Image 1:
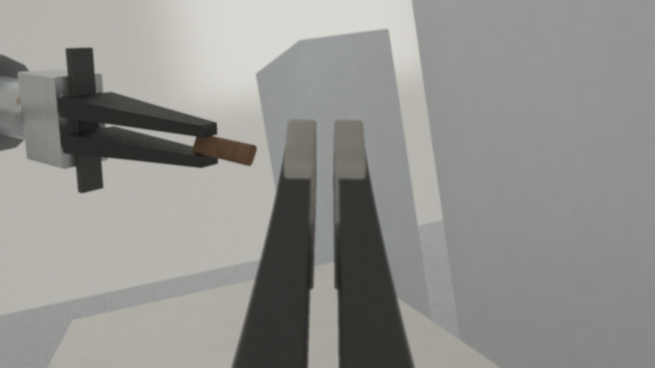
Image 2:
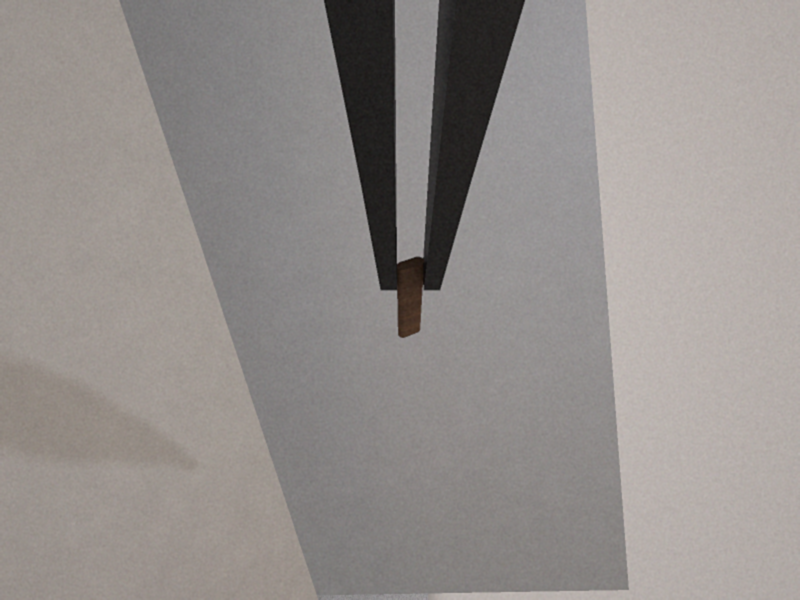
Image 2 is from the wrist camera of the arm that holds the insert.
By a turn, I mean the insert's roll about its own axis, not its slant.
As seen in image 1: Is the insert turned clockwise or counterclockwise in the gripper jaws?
Clockwise
